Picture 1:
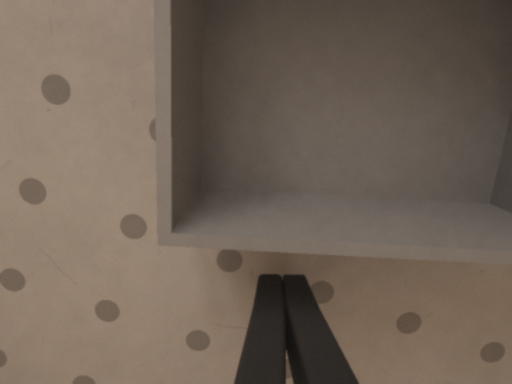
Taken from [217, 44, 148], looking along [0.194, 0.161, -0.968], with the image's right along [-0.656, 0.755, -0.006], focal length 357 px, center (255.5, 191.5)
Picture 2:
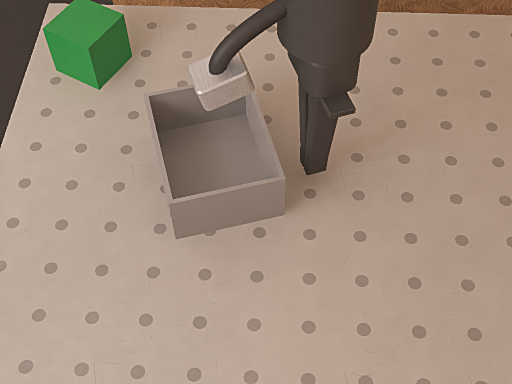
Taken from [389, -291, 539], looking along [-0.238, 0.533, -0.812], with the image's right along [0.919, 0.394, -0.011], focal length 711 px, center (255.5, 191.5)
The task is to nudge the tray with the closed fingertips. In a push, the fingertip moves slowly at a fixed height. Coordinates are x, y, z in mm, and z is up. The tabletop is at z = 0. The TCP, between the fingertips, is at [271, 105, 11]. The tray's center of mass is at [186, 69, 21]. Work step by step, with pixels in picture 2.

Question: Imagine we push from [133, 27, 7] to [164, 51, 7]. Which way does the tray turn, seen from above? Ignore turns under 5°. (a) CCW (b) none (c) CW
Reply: Center of mass: [213, 158]
Path: [144, 183] to [185, 174]
Looking along the push, its line passes 1 mm right of the center of mass.
That leaves almost no lever to turn it.
Answer: b
